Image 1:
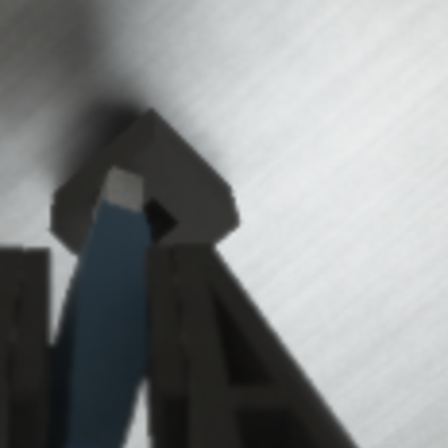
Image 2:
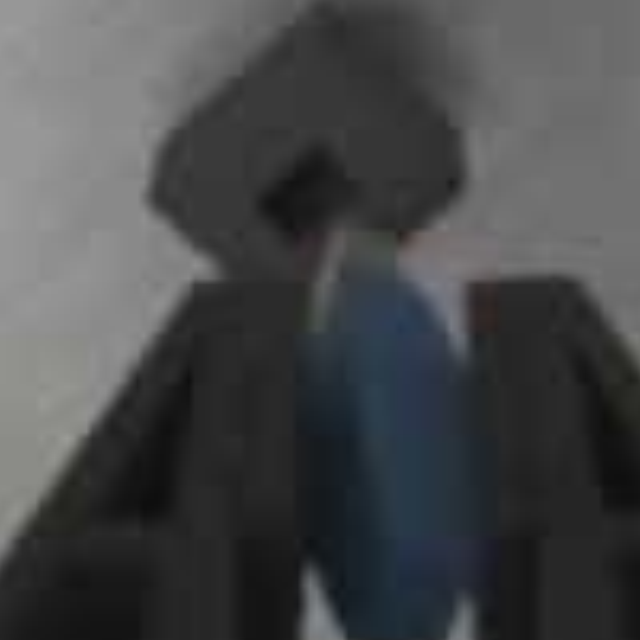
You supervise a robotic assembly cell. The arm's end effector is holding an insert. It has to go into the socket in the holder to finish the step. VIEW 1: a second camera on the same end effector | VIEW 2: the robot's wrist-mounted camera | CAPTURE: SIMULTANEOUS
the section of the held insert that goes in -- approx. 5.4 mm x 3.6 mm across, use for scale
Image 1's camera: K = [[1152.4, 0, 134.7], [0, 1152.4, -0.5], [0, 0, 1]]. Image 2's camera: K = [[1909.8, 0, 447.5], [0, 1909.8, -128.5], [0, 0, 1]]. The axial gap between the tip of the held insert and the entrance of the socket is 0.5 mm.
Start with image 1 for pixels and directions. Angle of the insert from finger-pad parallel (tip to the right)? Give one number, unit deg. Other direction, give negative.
+5

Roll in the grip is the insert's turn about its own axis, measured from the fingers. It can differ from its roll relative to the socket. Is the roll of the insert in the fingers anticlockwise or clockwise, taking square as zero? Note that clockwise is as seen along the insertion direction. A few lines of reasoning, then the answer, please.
Across its tip, its midline runs from (102, 186) to (135, 197)
Square in the fingers, that would run from (101, 191) to (136, 192)
So it's rolled about 20° clockwise
Answer: Clockwise

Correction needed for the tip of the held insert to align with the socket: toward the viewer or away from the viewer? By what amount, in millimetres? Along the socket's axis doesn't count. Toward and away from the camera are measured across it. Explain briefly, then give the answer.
Image 1: tip at (118, 191), socket at (145, 228)
Image 2: tip at (352, 265), socket at (306, 196)
Let g be the gap along the axis, d the offset away from image 1's camera, and s the offset to the right in image 1
s ≈ -2.5 mm
In image 1 it looks -3.9 mm out along the axis: 0.47 g + 0.88 d + 0.02 s = -3.9
In image 2 it looks 4.0 mm out along the axis: 0.44 g - 0.89 d + 0.14 s = 4.0
Solving: g = 0.5 mm, d = -4.6 mm
Answer: Away, 4.6 mm

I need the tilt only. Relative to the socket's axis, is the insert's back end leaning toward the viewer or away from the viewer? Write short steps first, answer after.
Tip at (118, 191)
30 mm back along its center line: (94, 392)
If it were straight, that would be at (126, 362)
The difference has a component of 29.8 px away from the viewer
At about 10.99 px/mm, that's 29.8 / 10.99 = 2.7 mm
Its back end leans asin(2.7 / 30) = 5° that way, so its tip points toward the viewer
Answer: Away

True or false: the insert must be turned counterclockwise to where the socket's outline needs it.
False

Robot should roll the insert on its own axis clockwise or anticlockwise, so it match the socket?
clockwise

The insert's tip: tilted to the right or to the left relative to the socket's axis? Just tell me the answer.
Right

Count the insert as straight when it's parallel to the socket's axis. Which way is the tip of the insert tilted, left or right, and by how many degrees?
Right, 5 degrees
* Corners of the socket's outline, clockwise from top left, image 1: (111, 233), (153, 197), (179, 223), (138, 258)
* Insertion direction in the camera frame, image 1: [-0.03, -0.29, 0.96]
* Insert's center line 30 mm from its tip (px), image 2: (395, 511)
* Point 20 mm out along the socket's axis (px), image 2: (292, 367)
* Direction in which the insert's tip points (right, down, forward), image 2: [-0.12, -0.19, 0.97]
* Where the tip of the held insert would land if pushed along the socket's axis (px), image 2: (352, 261)
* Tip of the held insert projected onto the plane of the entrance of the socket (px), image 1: (118, 189)

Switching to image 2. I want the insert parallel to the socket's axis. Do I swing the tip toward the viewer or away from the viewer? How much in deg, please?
Toward, 6°

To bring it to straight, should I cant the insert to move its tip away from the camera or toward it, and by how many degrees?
Tip toward the camera, 6°
